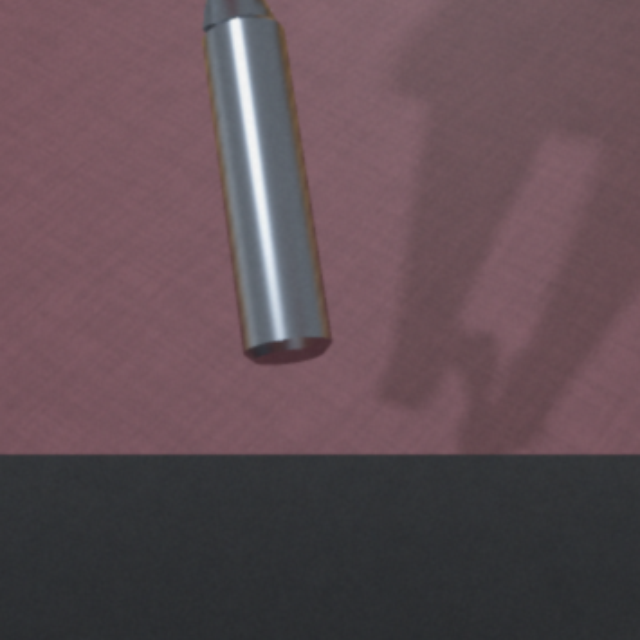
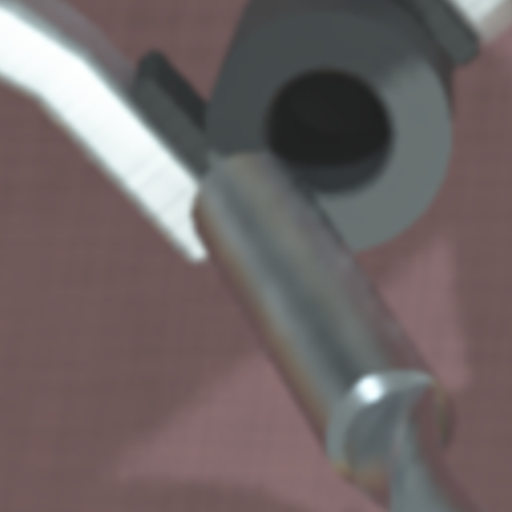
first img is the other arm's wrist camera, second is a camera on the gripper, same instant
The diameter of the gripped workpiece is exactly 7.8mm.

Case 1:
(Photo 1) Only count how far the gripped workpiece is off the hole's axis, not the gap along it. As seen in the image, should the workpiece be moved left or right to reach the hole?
Left

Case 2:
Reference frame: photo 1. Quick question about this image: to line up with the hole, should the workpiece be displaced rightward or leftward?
It should be displaced leftward.

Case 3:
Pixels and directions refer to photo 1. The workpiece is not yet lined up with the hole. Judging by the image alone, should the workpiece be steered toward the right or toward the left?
Toward the left

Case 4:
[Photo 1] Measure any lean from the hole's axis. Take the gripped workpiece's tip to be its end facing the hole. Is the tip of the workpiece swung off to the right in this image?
Yes.

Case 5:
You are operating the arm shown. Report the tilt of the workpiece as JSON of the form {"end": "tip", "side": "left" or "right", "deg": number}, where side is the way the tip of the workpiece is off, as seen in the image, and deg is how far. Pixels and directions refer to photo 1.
{"end": "tip", "side": "right", "deg": 8}

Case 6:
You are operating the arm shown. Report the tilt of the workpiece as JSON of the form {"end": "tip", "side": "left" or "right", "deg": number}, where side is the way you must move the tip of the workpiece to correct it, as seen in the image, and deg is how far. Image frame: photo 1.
{"end": "tip", "side": "left", "deg": 8}

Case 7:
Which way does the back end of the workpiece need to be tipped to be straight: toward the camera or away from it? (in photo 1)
The back end needs to be tipped toward the camera.

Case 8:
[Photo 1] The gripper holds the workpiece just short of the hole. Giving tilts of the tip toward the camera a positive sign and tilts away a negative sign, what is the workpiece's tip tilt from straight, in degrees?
+21°

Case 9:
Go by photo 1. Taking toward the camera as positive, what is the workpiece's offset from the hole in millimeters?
1.8 mm

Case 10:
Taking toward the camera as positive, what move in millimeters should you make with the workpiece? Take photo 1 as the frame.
-1.8 mm
